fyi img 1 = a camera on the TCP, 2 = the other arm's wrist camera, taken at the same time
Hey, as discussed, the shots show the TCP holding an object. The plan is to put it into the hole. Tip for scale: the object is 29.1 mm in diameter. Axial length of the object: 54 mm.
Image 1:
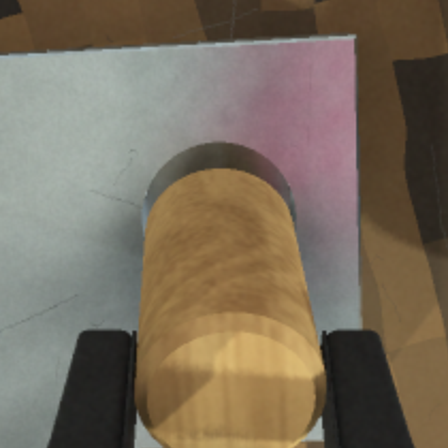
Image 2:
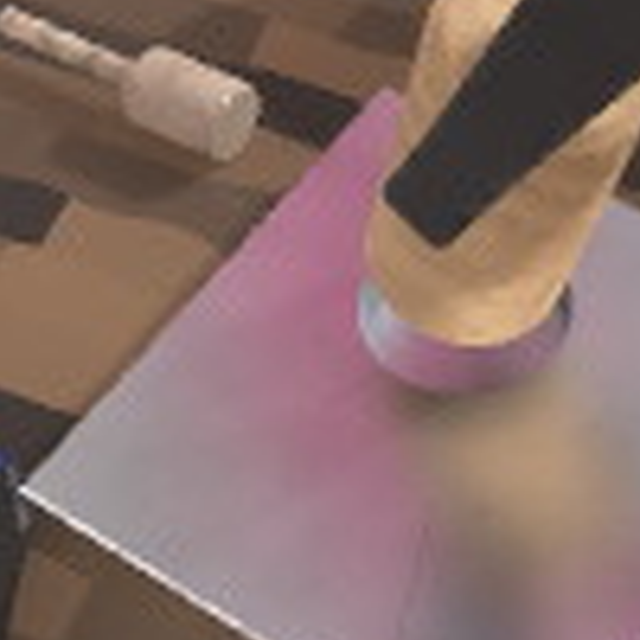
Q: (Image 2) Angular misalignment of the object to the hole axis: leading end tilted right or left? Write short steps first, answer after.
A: Leading end at (463, 260)
10 mm back along its center line: (476, 226)
If it were straight, that would be at (461, 217)
The difference has a component of 15.1 px right
At about 7.18 px/mm, that's 15.1 / 7.18 = 2.1 mm
Its tail end leans asin(2.1 / 10) = 12° that way, so its leading end points left
Answer: Left
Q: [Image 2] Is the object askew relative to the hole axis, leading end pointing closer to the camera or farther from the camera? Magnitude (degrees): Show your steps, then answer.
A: Leading end at (463, 260)
10 mm back along its center line: (476, 226)
If it were straight, that would be at (461, 217)
The difference has a component of 8.0 px closer to the camera
At about 5.68 px/mm, that's 8.0 / 5.68 = 1.4 mm
Its tail end leans asin(1.4 / 10) = 8° that way, so its leading end points farther from the camera
Answer: Farther, 8°
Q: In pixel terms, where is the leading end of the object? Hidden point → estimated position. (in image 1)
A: (219, 231)
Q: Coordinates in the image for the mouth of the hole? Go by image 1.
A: (219, 218)
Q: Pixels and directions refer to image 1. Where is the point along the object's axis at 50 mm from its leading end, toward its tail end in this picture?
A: (230, 384)
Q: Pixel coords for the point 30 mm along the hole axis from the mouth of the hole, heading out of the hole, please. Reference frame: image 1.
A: (220, 255)
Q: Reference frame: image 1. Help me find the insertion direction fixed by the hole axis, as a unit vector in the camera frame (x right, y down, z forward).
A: [0.00, -0.25, 0.97]
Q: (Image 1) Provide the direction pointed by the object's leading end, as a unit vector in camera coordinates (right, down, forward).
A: [-0.03, -0.49, 0.87]
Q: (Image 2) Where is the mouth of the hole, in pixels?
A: (465, 304)
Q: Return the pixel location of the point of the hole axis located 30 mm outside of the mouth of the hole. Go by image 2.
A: (458, 176)
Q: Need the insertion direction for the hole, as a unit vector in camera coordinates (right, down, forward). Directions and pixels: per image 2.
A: [0.04, 0.57, 0.82]
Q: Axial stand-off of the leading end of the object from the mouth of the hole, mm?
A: 11.1 mm
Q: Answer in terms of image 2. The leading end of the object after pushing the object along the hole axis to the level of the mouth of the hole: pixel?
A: (465, 304)
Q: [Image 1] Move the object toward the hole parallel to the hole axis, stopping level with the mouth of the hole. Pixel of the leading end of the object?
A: (218, 219)
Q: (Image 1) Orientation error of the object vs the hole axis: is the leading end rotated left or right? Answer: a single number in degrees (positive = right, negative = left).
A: -1
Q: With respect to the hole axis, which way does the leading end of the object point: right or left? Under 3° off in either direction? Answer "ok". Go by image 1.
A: ok
